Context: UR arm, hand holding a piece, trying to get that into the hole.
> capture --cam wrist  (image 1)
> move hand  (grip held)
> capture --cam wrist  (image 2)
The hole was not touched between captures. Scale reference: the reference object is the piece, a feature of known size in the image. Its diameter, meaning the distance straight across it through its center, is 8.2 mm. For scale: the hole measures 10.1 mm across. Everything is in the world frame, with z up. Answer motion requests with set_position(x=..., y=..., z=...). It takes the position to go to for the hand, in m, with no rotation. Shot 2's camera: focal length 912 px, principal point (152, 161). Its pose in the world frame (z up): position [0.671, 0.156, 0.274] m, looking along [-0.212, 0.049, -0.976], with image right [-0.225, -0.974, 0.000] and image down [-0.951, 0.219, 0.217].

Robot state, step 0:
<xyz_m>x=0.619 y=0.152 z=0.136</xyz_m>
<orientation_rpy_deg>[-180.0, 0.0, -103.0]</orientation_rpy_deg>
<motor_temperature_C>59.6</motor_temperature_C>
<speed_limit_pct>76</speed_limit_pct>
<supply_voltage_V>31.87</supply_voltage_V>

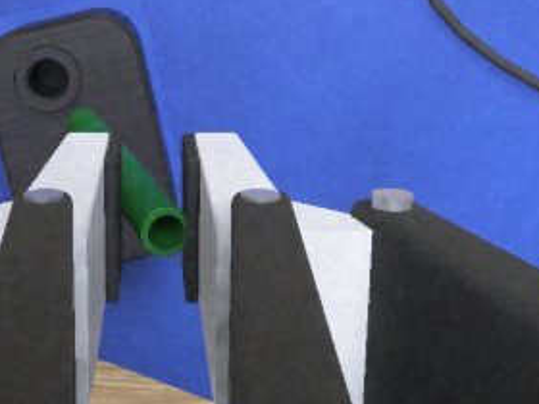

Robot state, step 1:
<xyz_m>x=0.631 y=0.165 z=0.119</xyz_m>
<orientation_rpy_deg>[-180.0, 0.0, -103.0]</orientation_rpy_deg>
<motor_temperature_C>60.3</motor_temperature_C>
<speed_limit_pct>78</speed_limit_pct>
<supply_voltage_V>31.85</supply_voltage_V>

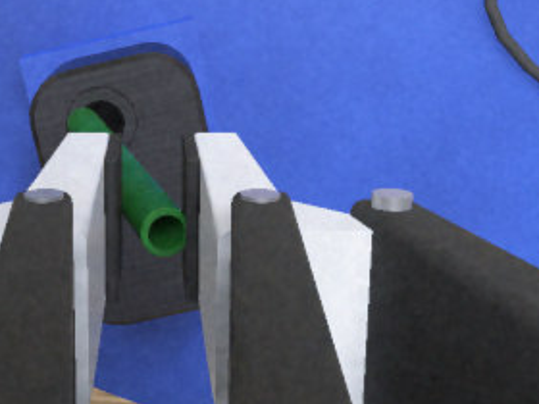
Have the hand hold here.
set_position(x=0.631, y=0.165, z=0.119)
